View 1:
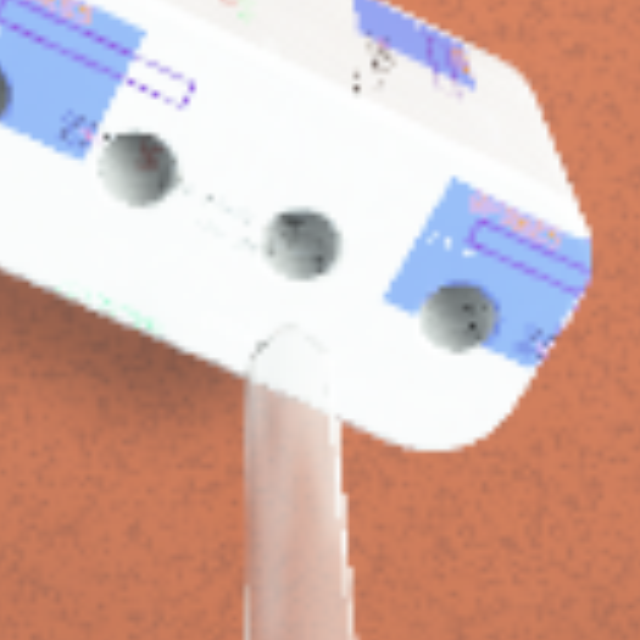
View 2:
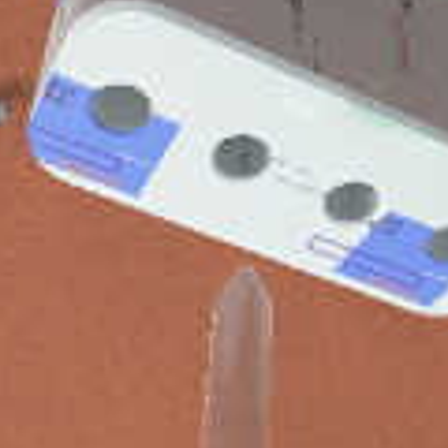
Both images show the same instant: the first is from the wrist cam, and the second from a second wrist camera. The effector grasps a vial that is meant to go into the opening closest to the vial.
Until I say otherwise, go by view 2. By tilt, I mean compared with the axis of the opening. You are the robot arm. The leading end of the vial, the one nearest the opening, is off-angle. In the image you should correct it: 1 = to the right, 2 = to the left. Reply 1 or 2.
2
